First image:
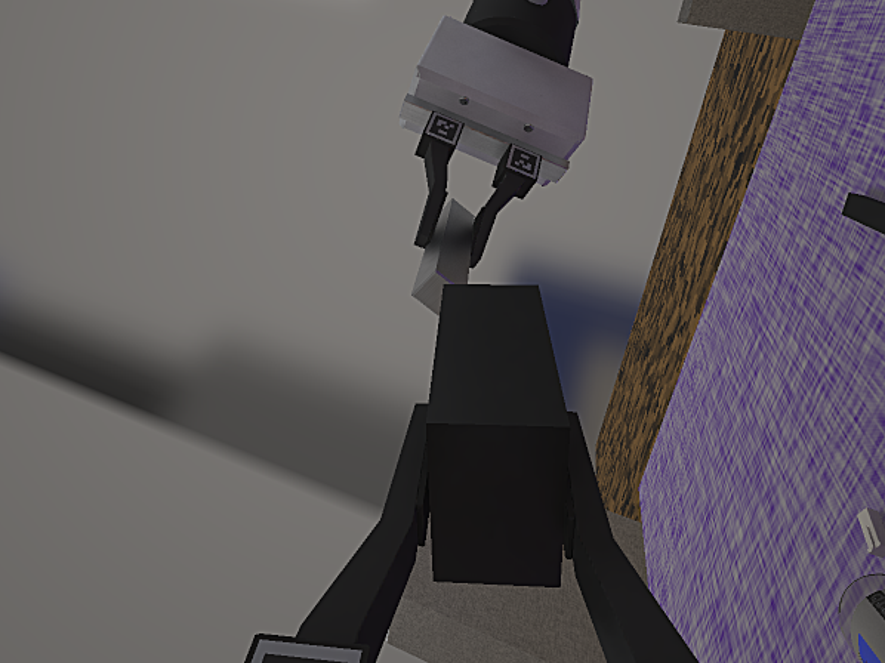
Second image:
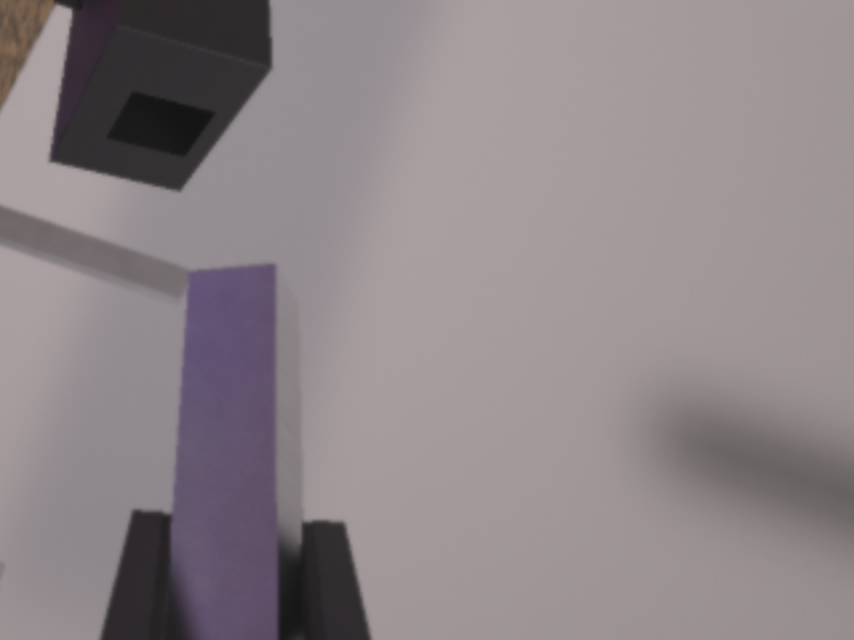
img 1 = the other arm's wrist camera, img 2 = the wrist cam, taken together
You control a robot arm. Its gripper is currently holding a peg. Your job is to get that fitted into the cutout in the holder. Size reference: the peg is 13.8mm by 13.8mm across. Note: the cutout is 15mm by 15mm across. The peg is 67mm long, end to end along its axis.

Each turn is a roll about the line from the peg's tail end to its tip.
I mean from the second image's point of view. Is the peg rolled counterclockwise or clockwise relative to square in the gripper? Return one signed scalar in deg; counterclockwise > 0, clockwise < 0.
17

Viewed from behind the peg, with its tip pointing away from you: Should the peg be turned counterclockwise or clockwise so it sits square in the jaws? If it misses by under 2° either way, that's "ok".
clockwise

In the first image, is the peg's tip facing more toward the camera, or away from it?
toward

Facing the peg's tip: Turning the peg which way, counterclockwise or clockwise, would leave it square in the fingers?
counterclockwise

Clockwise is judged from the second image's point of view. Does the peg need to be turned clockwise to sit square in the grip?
yes
